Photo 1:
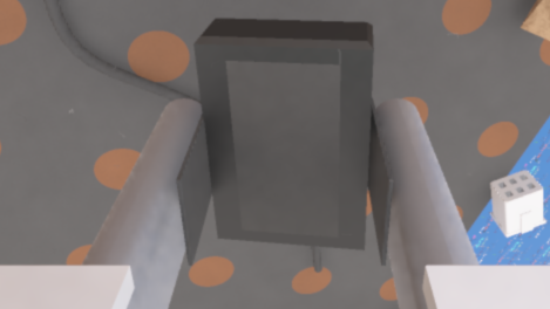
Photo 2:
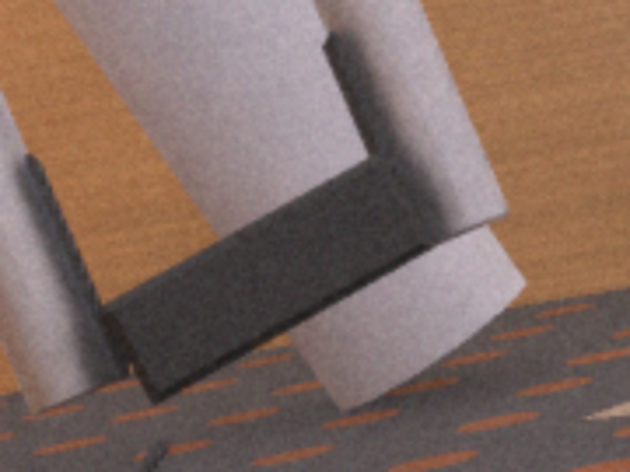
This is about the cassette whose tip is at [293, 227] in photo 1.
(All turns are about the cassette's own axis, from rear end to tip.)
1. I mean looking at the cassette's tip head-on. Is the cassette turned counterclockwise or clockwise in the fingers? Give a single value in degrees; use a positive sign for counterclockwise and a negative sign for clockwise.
+6.4
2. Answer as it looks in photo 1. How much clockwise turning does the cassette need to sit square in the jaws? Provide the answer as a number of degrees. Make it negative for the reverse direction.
-6.4
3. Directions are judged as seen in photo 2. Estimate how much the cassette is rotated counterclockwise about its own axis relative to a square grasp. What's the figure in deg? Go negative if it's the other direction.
+6.4
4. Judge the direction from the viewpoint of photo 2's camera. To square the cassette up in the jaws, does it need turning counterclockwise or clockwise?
Clockwise
